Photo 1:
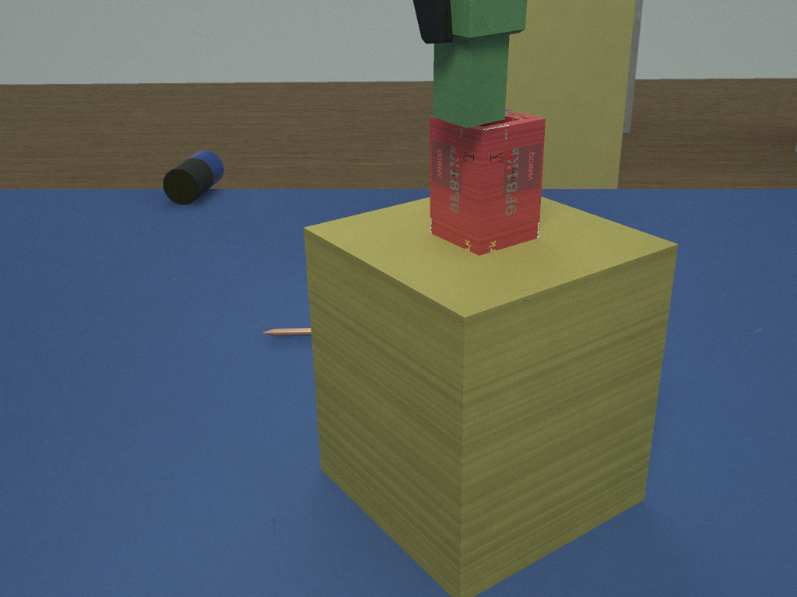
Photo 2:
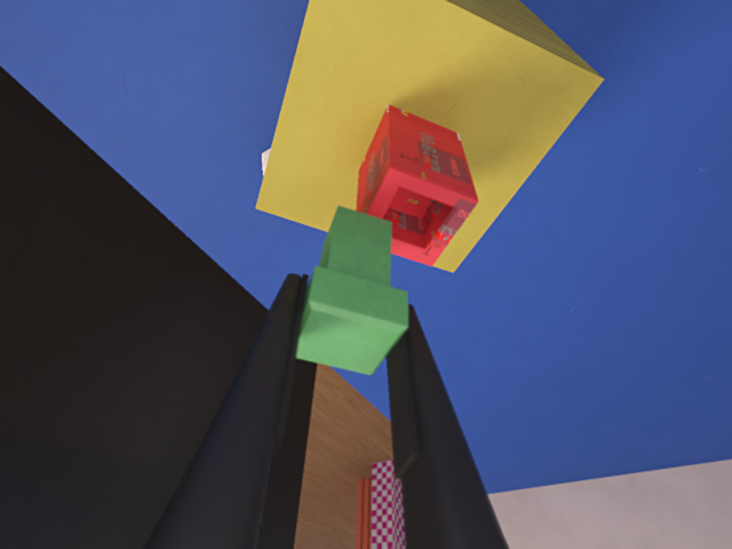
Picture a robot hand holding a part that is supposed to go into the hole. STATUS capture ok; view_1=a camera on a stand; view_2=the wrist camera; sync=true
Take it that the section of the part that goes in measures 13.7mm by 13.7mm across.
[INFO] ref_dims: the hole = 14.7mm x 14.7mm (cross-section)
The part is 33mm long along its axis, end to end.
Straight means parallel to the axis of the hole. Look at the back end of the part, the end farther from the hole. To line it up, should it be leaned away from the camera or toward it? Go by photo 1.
Away
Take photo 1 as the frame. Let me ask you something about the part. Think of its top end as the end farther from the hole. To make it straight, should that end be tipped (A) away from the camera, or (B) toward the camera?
A
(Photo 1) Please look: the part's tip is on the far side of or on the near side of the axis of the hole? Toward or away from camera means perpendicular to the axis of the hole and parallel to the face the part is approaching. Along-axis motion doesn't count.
Near side
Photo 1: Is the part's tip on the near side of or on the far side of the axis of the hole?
Near side
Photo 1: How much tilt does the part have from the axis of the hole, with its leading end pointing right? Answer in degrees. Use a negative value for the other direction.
-1
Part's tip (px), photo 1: (468, 117)
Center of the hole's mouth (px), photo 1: (487, 117)
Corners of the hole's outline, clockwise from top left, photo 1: (450, 116), (489, 109), (523, 118), (483, 125)
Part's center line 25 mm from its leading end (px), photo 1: (472, 21)
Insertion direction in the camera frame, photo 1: [0.02, 0.91, 0.42]
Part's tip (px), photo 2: (356, 233)
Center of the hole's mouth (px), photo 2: (413, 222)
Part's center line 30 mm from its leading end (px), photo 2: (345, 332)
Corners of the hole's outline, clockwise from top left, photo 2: (399, 189), (454, 209), (425, 251), (374, 234)
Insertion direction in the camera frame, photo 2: [0.04, -0.70, 0.72]
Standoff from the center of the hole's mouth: 2.8 mm
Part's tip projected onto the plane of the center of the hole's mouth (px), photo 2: (356, 226)
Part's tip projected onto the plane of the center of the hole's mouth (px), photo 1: (468, 128)
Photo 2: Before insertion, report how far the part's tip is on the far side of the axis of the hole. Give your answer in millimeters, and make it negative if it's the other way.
1.1
